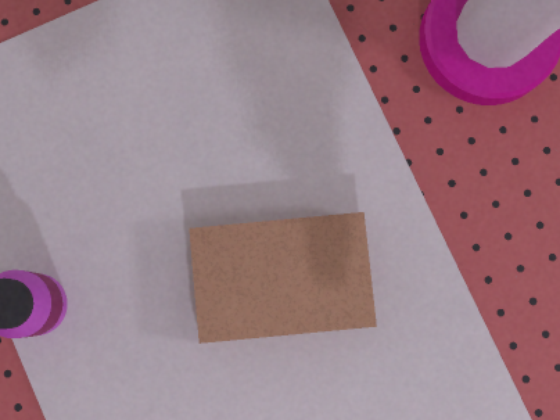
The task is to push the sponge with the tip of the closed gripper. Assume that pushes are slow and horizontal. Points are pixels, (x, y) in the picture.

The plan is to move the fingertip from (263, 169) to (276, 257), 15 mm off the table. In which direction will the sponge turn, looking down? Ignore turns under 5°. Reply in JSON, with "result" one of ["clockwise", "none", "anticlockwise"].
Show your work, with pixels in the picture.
In the picture, it goes mostly down.
The center of mass is at (281, 278).
The push's line passes through the center of mass.
Pushing down, through the center of mass, slides it with almost no turn.
Answer: {"result": "none"}
